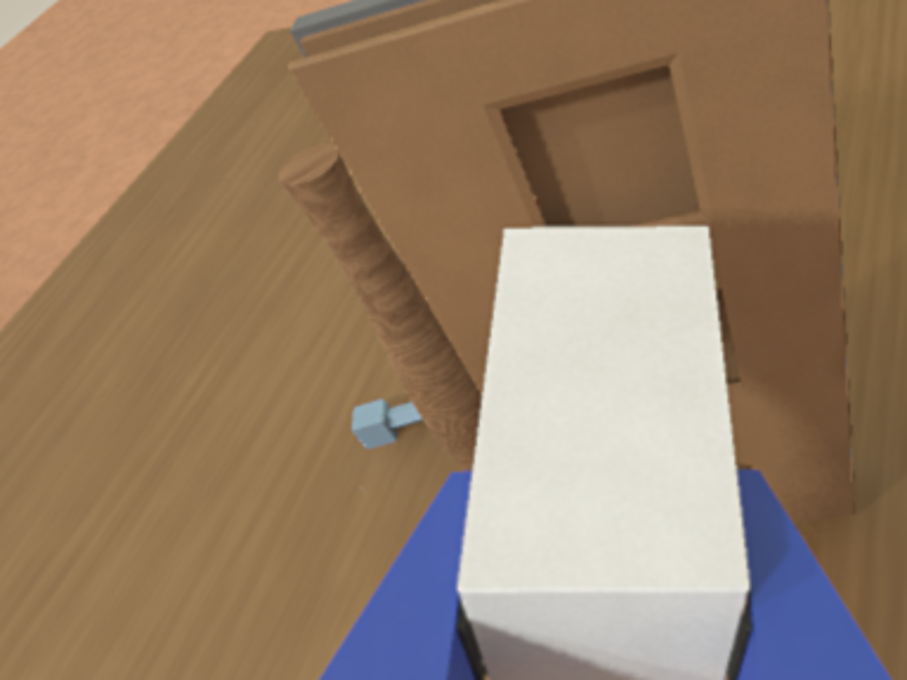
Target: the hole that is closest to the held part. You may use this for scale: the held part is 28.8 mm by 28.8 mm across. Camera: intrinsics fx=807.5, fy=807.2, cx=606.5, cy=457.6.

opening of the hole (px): [605, 167]
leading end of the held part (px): [607, 303]
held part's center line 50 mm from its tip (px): [605, 588]
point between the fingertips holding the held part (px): [606, 500]
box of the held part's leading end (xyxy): [505, 225, 707, 367]
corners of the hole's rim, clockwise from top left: [497, 112], [669, 67], [701, 216], [552, 249]
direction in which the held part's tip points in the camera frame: [0.00, -0.80, 0.61]
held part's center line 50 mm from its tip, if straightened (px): [605, 588]
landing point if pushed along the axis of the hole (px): [608, 160]

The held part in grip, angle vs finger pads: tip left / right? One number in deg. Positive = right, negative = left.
0

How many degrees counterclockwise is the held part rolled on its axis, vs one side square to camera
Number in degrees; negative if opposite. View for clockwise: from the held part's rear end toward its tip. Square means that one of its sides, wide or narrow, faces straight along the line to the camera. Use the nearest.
1

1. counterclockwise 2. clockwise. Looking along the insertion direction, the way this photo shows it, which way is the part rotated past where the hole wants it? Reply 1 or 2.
2
